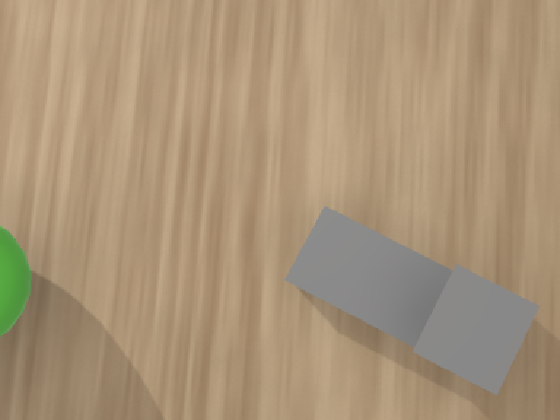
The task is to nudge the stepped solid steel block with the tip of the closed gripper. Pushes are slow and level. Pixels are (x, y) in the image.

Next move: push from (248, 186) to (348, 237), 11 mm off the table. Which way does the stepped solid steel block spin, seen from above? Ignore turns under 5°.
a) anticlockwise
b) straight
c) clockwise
b
